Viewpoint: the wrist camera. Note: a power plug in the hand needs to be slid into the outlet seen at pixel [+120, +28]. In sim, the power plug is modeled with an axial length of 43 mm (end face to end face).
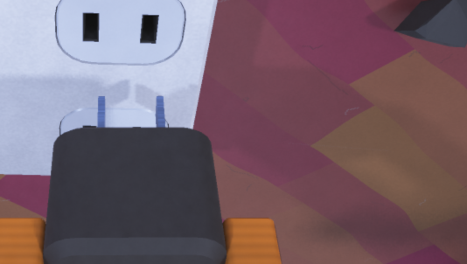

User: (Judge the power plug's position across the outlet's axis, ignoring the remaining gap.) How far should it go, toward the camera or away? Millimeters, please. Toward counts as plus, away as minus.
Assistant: +14.2 mm
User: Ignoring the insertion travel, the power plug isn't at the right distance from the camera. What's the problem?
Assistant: It's too far from the camera.
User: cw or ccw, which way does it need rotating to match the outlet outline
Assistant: cw
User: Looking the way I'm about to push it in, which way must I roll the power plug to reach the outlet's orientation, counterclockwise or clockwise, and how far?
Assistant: Clockwise, 2°.
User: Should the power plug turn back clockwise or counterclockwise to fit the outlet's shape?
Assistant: clockwise
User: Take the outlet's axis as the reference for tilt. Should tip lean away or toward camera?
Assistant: toward
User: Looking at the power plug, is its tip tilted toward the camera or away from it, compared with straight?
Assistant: away
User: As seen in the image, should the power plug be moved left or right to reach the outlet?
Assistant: Left
